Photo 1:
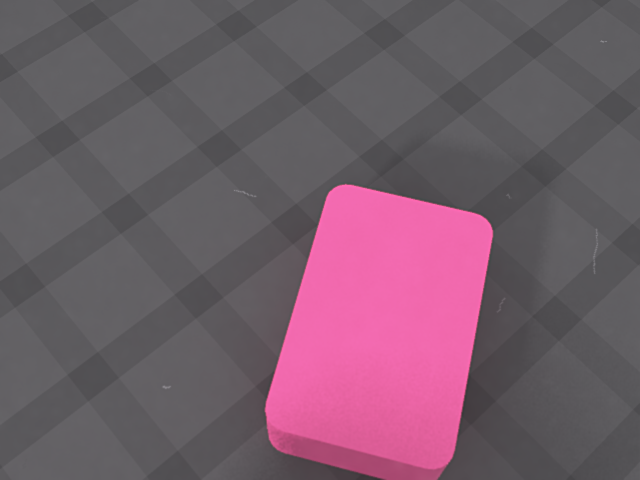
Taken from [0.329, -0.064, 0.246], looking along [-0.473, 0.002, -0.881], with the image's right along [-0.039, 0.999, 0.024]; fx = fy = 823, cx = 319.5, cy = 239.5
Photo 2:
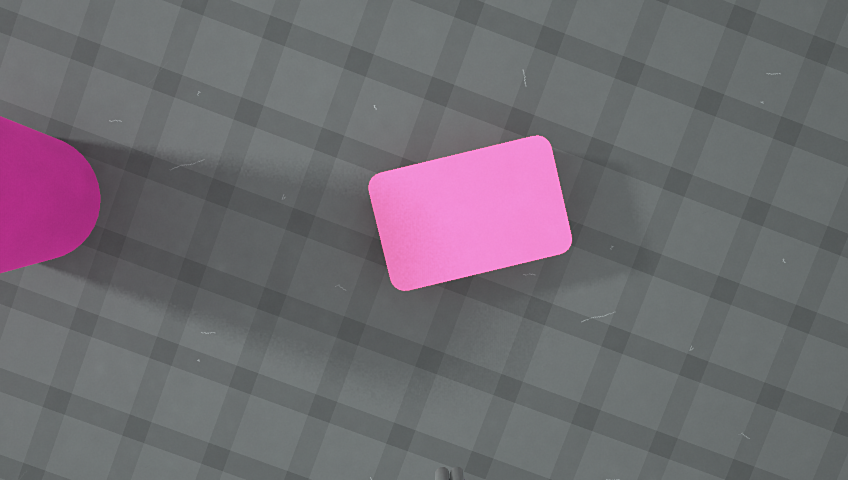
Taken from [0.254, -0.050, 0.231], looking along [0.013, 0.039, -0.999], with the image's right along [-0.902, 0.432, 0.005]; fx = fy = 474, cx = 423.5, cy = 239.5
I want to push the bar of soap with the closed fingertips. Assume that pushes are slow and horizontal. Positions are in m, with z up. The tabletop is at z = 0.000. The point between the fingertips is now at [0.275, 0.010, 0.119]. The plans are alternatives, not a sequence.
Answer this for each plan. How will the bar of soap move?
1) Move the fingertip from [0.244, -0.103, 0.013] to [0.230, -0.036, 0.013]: It slides along with almost no turn.
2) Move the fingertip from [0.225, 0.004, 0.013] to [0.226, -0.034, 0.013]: It slides, and turns counterclockwise by about 10° (seen from above).
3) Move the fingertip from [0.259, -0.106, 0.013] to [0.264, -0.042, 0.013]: It slides, and turns counterclockwise by about 35° (seen from above).
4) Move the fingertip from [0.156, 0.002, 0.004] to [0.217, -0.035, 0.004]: It slides along with almost no turn.
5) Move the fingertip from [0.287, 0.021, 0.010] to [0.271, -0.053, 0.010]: It slides, and turns clockwise by about 25° (seen from above).
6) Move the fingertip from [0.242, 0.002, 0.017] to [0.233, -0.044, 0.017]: It slides along with almost no turn.
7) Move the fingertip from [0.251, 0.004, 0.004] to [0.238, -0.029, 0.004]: It slides along with almost no turn.
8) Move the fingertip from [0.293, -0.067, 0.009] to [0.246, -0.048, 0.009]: It slides along with almost no turn.
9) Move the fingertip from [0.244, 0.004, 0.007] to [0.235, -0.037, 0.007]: It slides along with almost no turn.
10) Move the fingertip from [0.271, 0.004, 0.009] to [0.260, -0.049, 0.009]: It slides, and turns clockwise by about 30° (seen from above).
